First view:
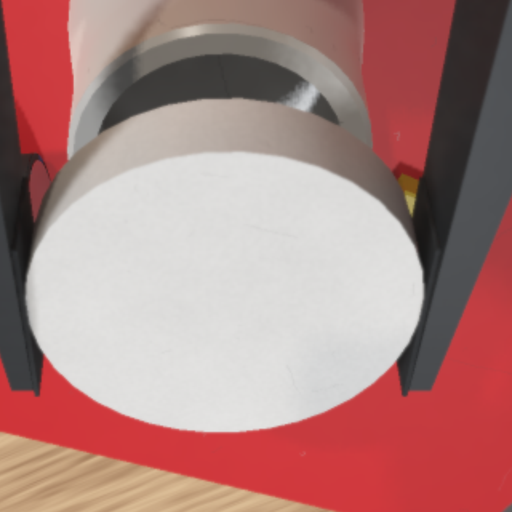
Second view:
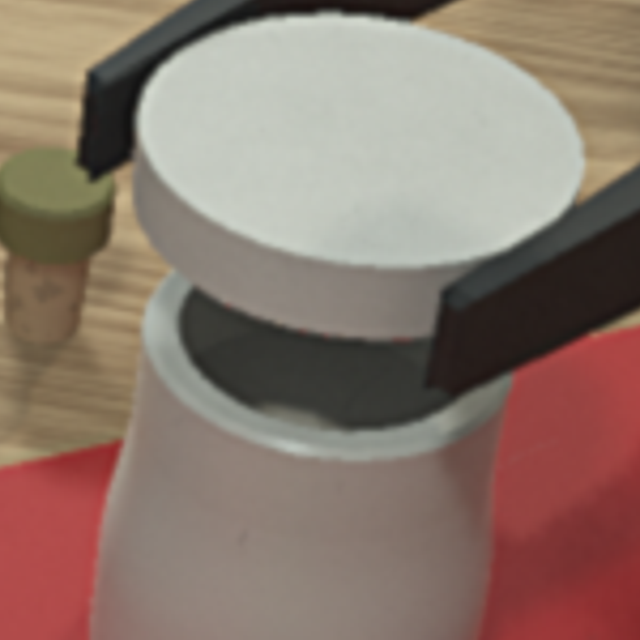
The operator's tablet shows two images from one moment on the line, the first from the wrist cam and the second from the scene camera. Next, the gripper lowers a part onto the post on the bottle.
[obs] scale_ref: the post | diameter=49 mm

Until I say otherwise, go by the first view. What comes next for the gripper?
It's lined up and straight, so slide it straight on.
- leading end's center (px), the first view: [222, 255]
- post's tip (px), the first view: [219, 162]
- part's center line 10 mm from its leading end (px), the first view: [223, 303]
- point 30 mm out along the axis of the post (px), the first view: [223, 294]
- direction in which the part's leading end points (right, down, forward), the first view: [0.00, -0.75, 0.66]
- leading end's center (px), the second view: [347, 207]
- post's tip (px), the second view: [328, 335]
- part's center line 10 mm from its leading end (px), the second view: [358, 143]
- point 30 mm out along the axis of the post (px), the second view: [358, 151]
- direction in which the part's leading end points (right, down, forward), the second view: [0.00, 0.79, 0.62]
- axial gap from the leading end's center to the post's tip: 0.0214 m
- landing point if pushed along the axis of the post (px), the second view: [326, 336]
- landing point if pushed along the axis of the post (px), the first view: [219, 164]

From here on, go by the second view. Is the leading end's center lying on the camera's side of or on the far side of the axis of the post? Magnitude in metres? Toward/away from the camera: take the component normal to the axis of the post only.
camera's side, 0.0003 m
